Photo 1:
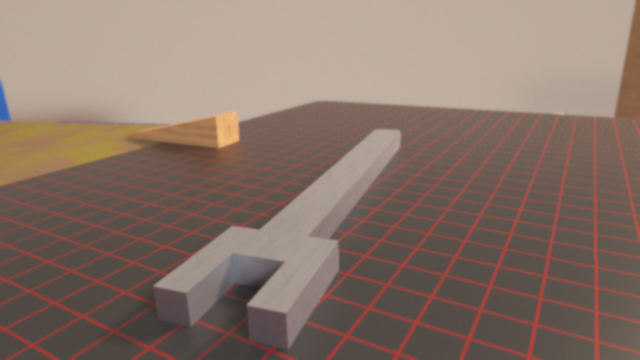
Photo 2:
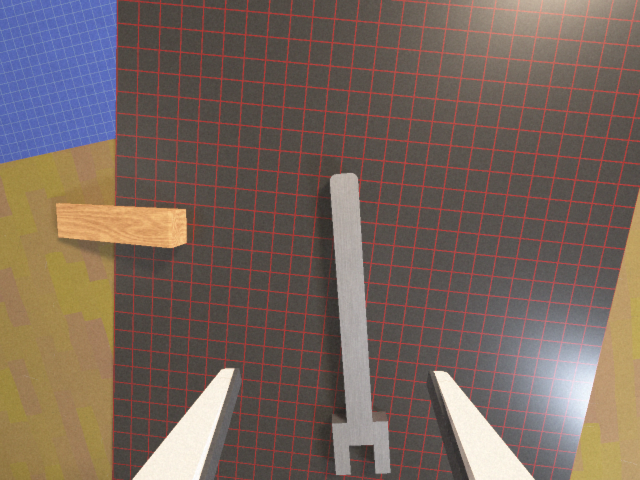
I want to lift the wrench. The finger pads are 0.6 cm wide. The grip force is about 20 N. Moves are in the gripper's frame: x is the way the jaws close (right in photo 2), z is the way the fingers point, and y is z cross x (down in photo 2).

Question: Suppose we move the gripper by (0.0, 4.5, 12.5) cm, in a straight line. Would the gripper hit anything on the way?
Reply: No.

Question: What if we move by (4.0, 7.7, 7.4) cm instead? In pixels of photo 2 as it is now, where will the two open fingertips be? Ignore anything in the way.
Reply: (352, 362) and (446, 363)

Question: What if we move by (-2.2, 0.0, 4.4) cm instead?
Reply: (213, 287) and (346, 288)

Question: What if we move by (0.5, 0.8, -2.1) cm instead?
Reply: (243, 463) and (463, 469)

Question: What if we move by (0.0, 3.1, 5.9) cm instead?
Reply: (277, 319) and (388, 320)
